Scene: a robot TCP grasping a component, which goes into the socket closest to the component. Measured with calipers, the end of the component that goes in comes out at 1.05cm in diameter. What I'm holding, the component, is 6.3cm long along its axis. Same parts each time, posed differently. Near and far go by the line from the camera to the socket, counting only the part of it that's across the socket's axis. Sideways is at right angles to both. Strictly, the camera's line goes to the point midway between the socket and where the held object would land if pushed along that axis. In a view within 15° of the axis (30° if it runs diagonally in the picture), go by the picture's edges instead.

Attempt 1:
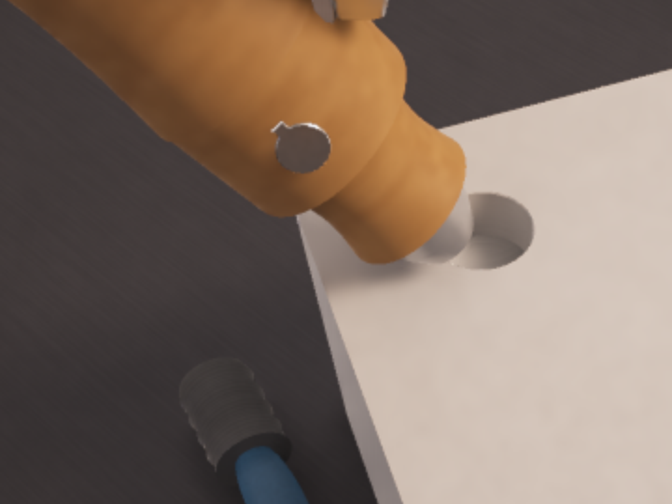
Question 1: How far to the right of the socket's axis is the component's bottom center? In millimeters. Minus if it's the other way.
-3.8

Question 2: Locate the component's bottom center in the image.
(448, 236)

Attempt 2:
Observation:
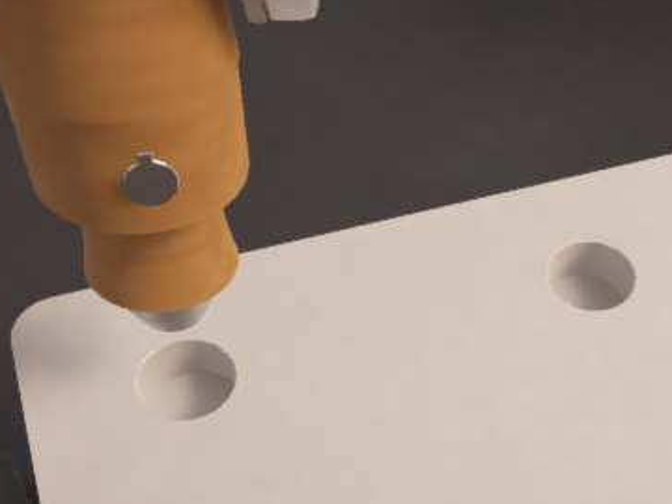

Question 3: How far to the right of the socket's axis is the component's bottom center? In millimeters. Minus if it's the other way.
+1.3

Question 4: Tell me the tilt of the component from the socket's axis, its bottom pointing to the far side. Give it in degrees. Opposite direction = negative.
-7

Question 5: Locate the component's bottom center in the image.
(172, 309)
